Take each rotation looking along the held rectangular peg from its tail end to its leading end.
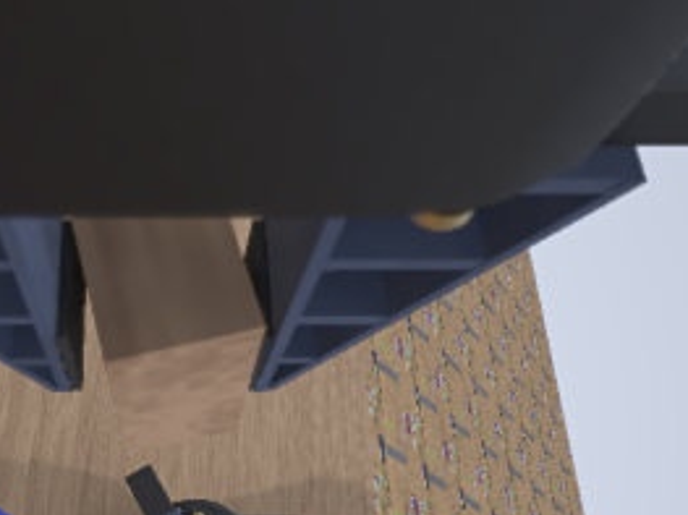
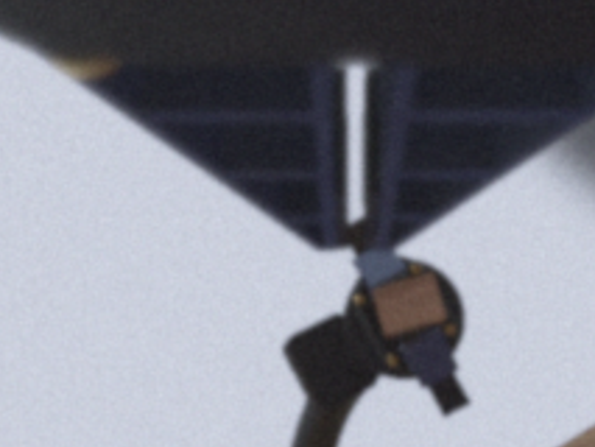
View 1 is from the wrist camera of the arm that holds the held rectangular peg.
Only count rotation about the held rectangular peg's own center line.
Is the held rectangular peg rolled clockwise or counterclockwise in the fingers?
Counterclockwise
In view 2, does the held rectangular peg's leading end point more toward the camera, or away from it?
Toward
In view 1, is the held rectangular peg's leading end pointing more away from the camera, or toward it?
Away
